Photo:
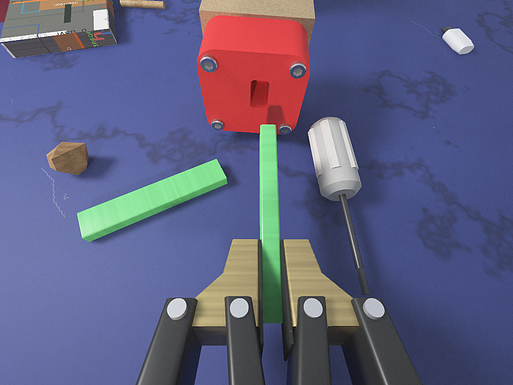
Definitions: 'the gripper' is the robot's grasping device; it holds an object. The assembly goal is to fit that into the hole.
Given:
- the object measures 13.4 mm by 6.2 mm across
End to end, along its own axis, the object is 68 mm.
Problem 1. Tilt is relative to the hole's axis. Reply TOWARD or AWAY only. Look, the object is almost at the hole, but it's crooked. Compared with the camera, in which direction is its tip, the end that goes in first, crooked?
TOWARD
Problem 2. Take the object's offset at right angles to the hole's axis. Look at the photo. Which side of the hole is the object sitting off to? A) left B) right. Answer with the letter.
B
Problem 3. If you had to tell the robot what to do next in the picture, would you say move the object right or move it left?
I'd say move it left.
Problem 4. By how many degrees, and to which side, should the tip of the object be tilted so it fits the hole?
3° to the right
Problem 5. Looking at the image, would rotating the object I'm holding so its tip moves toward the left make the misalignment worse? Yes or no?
Yes
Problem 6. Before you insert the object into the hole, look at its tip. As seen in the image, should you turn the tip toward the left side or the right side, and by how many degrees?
The right side, 3 degrees
